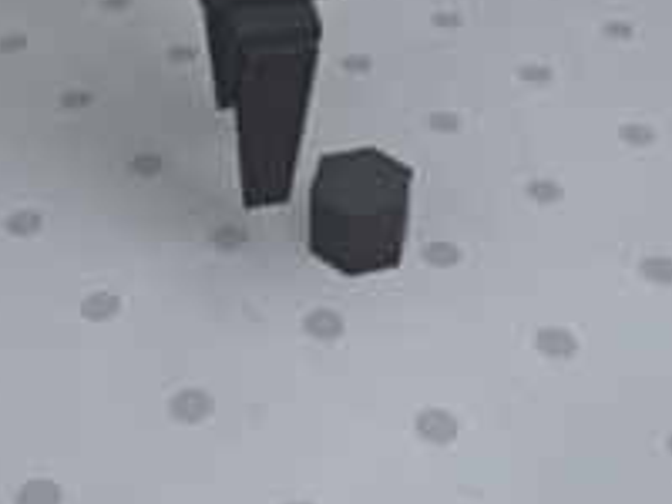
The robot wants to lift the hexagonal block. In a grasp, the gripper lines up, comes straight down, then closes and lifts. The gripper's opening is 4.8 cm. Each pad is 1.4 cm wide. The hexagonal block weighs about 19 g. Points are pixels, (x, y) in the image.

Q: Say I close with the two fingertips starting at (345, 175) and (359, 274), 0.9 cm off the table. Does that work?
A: Yes
